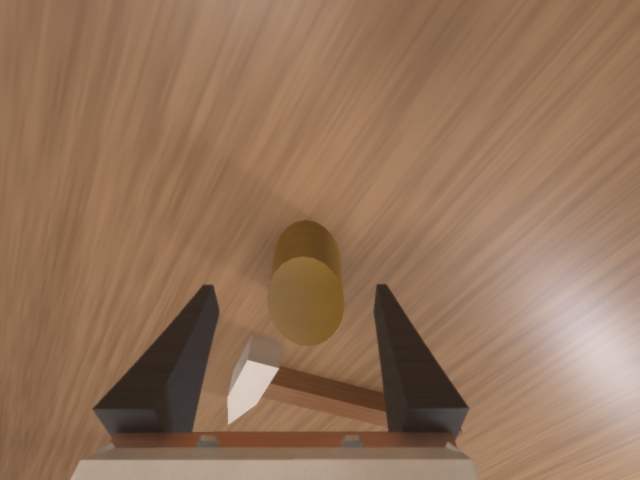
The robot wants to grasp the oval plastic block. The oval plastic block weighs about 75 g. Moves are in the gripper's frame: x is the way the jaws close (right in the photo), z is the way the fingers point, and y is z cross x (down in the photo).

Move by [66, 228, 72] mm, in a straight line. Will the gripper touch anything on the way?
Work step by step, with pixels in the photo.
Path of the gripper's tip: [295, 297] to [383, 420]
Height above the table: 79 mm to 7 mm
After 212 mm, a finger hits the hammer at [337, 415].
Answer: Yes.

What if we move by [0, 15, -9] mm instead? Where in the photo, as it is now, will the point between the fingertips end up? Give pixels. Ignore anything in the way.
[296, 341]

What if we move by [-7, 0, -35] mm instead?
[267, 379]

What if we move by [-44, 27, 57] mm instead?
[224, 259]
